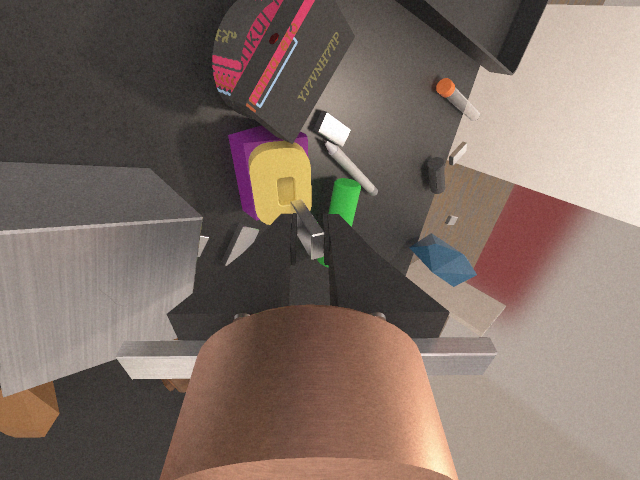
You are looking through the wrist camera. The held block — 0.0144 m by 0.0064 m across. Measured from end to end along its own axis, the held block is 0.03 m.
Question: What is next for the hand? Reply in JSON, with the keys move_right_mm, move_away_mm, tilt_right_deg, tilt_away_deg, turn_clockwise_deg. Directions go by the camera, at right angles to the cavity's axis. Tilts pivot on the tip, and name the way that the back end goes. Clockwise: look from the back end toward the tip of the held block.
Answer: {"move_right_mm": -1.7, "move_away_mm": -0.3, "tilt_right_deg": -8, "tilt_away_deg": -2, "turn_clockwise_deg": -2}
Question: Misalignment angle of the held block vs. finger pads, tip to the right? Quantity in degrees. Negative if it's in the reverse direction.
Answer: -21
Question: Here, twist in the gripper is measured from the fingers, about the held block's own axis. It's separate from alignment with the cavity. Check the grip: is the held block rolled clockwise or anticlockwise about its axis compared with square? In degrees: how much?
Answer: 1 degree clockwise
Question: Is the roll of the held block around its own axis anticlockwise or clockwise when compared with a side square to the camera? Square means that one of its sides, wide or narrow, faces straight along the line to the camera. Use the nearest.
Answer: Clockwise
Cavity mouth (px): (286, 192)
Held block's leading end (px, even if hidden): (296, 211)
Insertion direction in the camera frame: [-0.24, -0.61, 0.76]
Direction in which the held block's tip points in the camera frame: [-0.38, -0.58, 0.72]
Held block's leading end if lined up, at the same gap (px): (292, 212)
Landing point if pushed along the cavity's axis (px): (289, 191)
